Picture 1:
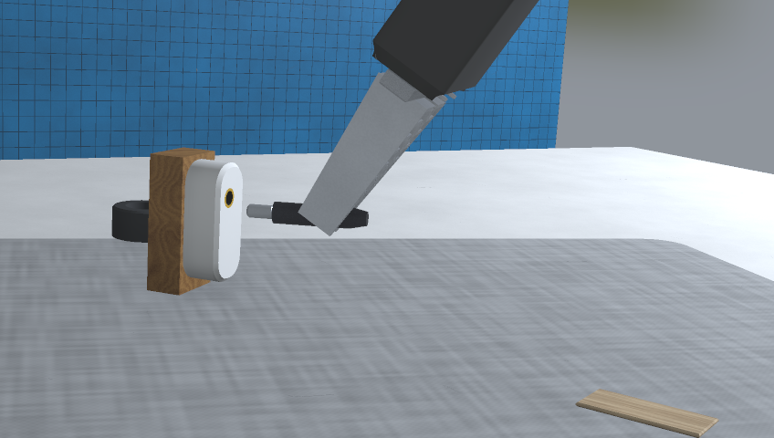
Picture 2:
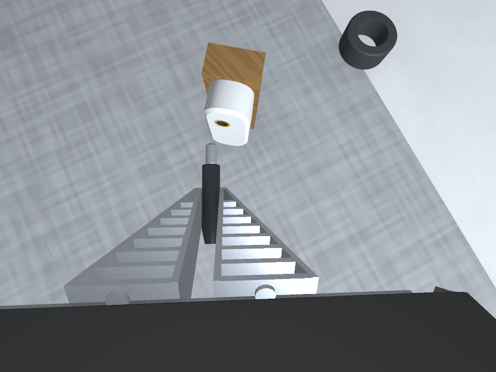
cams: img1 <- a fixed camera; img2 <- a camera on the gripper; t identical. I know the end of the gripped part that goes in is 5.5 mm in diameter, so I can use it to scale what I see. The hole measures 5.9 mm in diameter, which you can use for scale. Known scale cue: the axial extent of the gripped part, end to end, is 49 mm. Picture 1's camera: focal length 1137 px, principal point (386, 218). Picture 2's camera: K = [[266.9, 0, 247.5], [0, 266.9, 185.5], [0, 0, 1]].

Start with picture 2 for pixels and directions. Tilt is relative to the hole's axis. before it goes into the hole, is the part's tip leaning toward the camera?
no

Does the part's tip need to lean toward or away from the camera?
It needs to lean toward the camera.

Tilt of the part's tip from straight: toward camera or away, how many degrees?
Away, 3°

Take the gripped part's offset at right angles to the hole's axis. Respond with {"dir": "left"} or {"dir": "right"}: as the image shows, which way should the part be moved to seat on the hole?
{"dir": "right"}

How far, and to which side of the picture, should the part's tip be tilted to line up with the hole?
11° to the right

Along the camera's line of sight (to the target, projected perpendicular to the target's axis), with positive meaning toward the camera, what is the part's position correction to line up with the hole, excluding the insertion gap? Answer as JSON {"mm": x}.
{"mm": 3.9}

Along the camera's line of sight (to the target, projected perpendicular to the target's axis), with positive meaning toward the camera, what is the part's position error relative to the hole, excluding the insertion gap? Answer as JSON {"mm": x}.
{"mm": -3.9}

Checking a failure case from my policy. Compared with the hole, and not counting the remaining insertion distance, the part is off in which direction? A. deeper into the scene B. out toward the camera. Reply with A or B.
A
